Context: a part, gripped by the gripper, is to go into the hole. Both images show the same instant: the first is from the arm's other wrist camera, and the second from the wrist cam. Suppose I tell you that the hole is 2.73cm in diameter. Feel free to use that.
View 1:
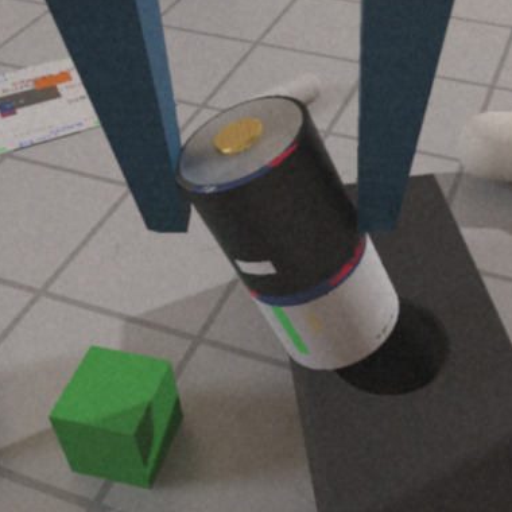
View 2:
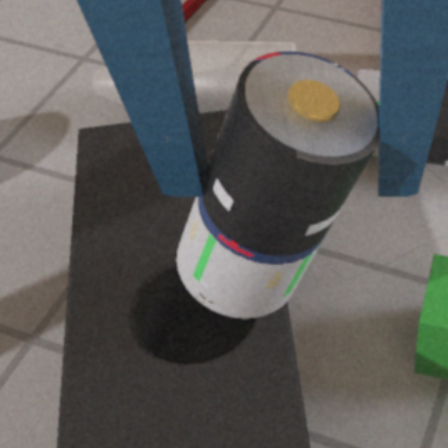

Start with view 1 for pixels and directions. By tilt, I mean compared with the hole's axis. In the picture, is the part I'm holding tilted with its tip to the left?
No
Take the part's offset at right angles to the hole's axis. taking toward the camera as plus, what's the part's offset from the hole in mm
+3.6 mm
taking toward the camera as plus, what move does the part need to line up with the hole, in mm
-3.6 mm
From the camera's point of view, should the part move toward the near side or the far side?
Toward the far side.
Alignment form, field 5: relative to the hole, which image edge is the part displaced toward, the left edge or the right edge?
Left edge
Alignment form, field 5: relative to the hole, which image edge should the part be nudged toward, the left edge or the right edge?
Right edge
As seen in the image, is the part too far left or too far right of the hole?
Too far left
